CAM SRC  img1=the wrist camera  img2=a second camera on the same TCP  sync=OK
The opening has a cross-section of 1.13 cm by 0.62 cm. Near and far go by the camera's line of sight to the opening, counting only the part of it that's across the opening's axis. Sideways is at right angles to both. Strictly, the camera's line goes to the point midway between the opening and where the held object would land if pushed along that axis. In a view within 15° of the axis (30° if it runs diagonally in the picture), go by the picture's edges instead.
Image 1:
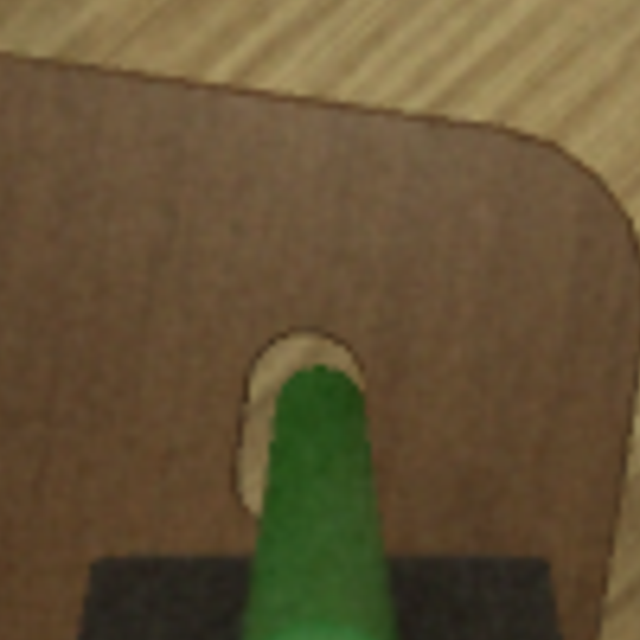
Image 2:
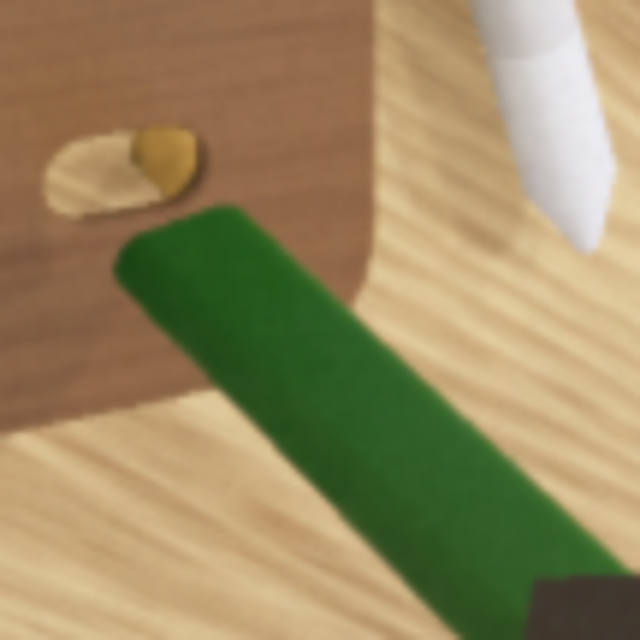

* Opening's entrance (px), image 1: (299, 435)
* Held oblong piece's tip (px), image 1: (319, 458)
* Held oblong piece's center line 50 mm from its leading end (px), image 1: (319, 596)
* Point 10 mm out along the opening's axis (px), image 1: (294, 466)
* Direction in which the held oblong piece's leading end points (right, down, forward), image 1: [0.00, -0.07, 1.00]
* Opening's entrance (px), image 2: (127, 177)
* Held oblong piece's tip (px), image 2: (182, 249)
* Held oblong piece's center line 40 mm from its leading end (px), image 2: (496, 558)
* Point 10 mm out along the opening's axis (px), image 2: (183, 240)
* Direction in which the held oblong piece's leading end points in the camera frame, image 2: [-0.54, -0.48, 0.69]
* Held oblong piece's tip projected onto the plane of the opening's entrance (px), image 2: (133, 193)
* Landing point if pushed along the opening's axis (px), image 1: (323, 432)
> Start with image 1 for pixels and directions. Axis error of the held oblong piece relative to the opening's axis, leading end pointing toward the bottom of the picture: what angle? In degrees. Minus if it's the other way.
3
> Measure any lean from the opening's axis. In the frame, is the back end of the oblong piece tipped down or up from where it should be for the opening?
up
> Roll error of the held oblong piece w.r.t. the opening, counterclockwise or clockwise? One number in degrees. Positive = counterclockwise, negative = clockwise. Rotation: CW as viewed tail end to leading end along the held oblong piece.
8
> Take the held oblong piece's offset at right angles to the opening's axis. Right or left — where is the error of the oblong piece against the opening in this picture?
Right
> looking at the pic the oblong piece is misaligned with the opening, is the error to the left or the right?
to the right
